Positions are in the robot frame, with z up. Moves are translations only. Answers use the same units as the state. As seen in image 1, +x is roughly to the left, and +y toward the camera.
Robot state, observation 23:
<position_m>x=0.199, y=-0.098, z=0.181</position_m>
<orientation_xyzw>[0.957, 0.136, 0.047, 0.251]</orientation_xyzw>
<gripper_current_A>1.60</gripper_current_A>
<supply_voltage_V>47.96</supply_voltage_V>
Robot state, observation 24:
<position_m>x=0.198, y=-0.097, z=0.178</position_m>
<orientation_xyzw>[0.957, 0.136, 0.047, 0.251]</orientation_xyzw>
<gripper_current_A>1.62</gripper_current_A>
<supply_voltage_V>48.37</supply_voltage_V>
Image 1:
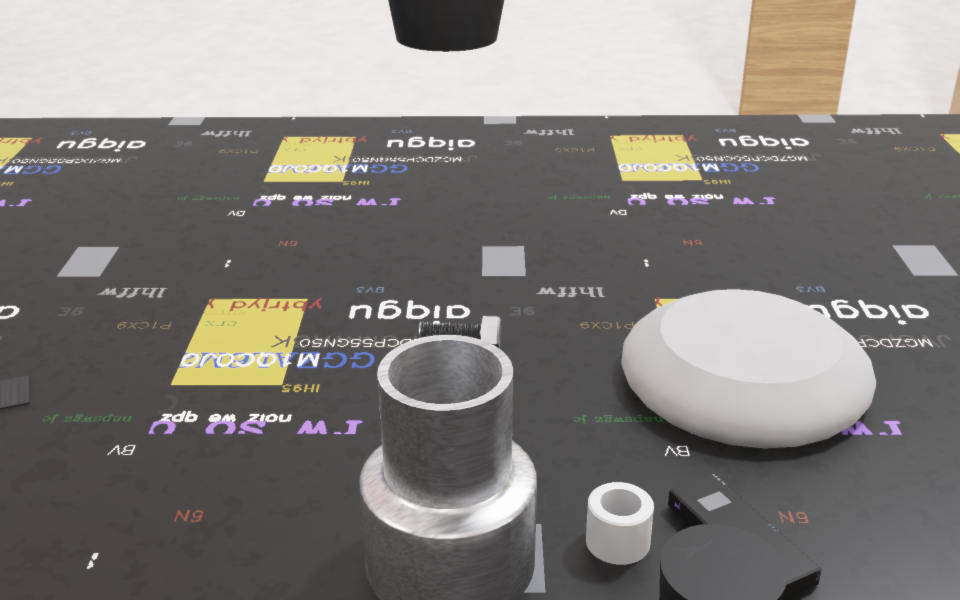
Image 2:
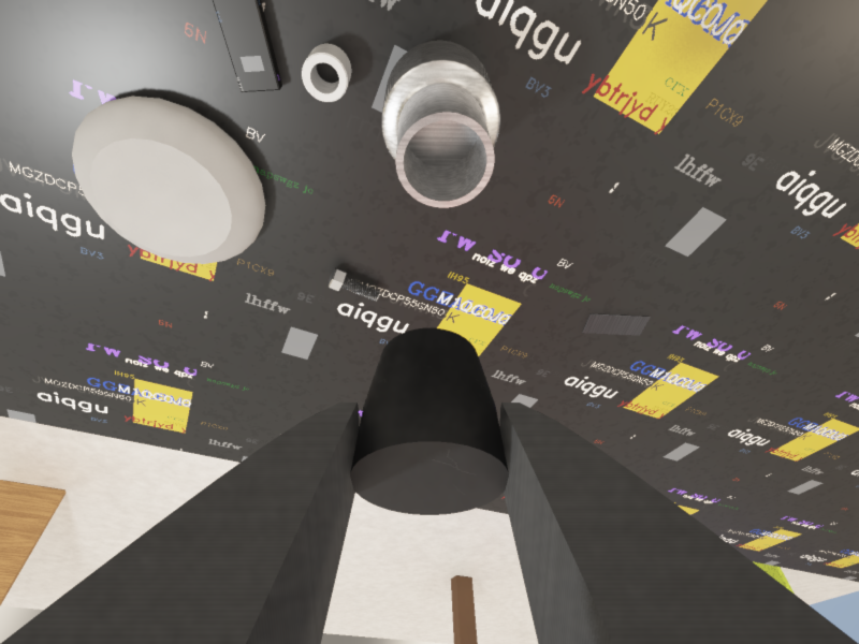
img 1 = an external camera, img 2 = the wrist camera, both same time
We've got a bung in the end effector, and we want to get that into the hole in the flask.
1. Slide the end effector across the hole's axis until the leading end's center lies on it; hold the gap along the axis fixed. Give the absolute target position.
x=0.202, y=-0.083, z=0.178

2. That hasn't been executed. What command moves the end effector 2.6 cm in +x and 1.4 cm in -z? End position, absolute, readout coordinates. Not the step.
x=0.224, y=-0.097, z=0.164
